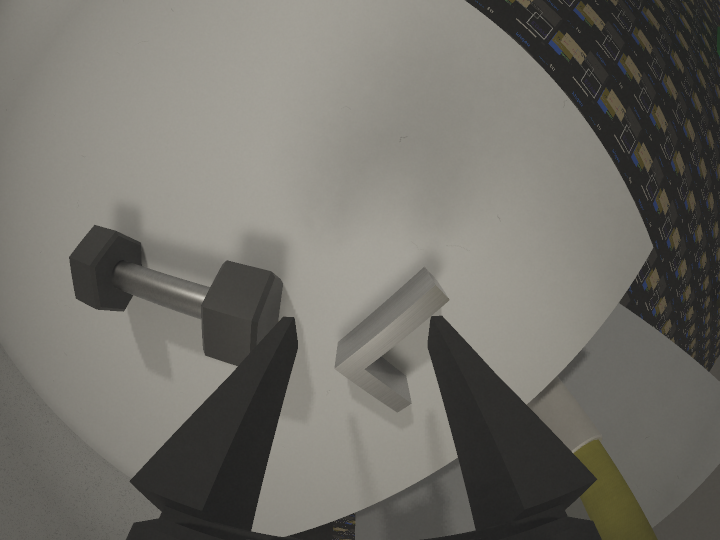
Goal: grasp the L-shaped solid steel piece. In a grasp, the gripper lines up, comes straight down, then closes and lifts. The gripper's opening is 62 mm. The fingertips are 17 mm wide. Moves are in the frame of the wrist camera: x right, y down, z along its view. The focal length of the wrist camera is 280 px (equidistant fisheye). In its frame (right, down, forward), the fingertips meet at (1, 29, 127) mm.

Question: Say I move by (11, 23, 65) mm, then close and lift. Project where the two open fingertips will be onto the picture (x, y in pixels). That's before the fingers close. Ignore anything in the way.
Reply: (333, 344) and (421, 343)

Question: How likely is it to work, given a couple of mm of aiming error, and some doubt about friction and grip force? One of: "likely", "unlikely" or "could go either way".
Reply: likely

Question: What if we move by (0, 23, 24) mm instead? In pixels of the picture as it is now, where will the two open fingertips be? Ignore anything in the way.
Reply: (307, 361) and (417, 360)

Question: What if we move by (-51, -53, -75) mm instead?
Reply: (87, 187) and (269, 148)
